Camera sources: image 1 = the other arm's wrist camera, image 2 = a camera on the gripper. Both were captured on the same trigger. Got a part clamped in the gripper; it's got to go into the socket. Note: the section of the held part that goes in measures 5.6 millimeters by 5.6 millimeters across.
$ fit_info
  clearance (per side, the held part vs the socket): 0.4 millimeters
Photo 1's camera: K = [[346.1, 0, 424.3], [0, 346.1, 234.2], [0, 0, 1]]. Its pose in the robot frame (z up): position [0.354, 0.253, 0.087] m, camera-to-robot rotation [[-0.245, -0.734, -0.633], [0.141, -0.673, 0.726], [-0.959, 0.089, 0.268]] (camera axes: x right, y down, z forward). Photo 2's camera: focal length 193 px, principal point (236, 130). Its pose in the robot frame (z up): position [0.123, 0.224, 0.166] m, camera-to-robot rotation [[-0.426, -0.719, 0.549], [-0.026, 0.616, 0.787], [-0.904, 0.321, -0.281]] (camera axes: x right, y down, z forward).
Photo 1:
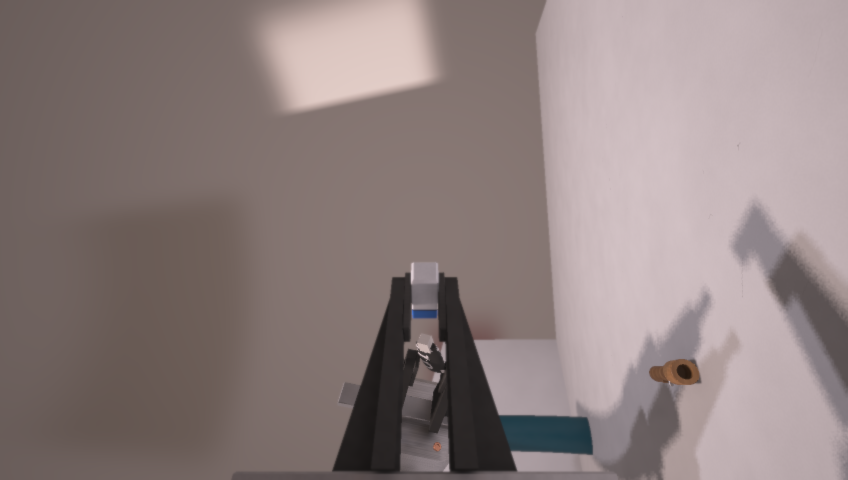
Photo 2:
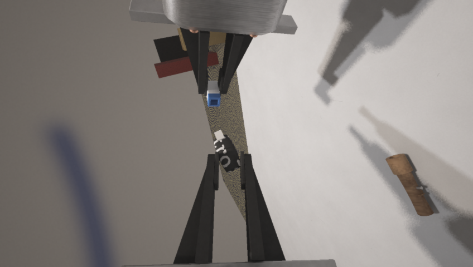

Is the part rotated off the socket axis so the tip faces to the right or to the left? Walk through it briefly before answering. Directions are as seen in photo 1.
Tip at (424, 339)
30 mm back along its center line: (435, 367)
If it were straight, that would be at (424, 368)
The difference has a component of 11.1 px to the right
At about 1.83 px/mm, that's 11.1 / 1.83 = 6.1 mm
Its tail end leans asin(6.1 / 30) = 12° that way, so its tip points to the left
=> Left
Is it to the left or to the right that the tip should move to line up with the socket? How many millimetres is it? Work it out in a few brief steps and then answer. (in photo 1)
Tip at (424, 339), socket at (424, 308)
Gap along the axis ≈ 30.2 mm
Pushed straight in, it lands at (424, 302)
Its miss has a component of 0.7 px to the left
Scale that way ≈ 2.35 px/mm
Offset = 0.7 / 2.35 = 0.3 mm
=> Right, 0.3 mm
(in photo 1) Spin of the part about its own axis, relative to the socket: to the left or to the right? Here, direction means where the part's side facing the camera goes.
Left
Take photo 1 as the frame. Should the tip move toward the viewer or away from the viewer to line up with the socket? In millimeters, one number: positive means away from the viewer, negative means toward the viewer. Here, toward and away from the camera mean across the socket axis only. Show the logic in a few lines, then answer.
Photo 1: tip at (424, 339), socket at (424, 308)
Photo 2: tip at (218, 132), socket at (214, 102)
Let g be the gap along the axis, d the offset away from photo 1's camera, and s the offset to the right in photo 1
s ≈ -0.3 mm
In photo 1 it looks 14.6 mm out along the axis: 0.57 g - 0.82 d = 14.6
In photo 2 it looks 23.2 mm out along the axis: 0.69 g + 0.71 d + 0.14 s = 23.2
Solving: g = 30.3 mm, d = 3.3 mm
=> -3.3
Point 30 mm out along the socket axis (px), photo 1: (424, 345)
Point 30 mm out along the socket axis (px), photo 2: (219, 129)
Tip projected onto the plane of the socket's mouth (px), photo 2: (213, 105)
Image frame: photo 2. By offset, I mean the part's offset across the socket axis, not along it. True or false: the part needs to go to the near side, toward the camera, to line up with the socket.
True
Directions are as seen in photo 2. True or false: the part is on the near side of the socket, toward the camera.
False
